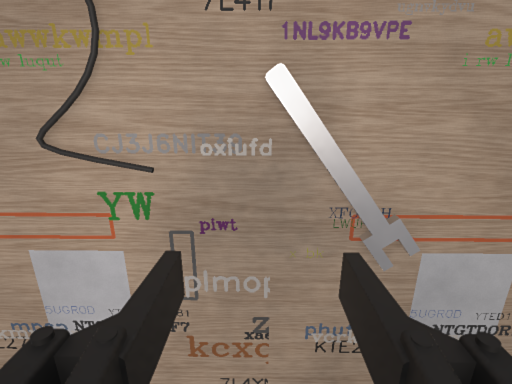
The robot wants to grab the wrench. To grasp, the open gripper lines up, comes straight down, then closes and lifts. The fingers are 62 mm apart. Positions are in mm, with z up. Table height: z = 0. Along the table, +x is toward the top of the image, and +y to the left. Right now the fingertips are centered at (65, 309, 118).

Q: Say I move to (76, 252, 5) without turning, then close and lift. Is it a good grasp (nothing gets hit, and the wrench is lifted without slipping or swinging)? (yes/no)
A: yes

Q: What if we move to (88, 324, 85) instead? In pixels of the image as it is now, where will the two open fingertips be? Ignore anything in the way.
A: (166, 193) and (294, 194)

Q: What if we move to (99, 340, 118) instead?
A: (90, 193) and (263, 194)

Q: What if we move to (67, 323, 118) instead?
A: (148, 269) and (306, 271)

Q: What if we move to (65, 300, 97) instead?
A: (214, 247) and (347, 249)
